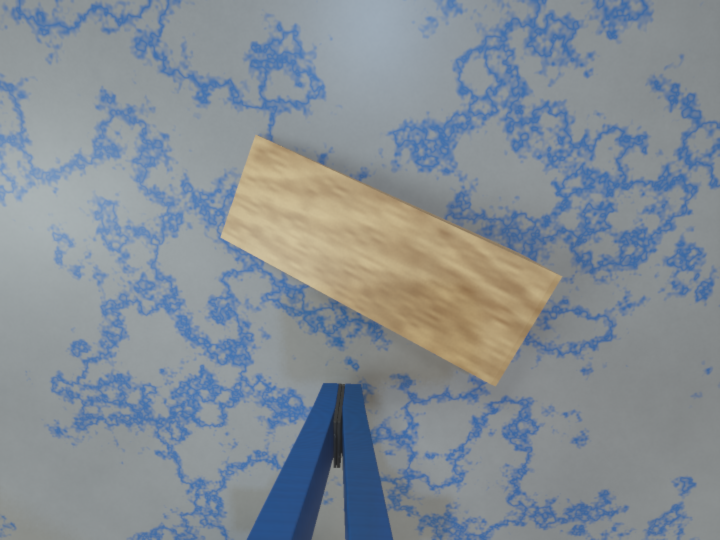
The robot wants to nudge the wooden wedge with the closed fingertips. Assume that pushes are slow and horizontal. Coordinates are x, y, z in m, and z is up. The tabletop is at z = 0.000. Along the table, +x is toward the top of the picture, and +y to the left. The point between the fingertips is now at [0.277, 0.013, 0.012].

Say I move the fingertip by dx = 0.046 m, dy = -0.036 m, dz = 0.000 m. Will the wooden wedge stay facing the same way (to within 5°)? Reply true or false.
false
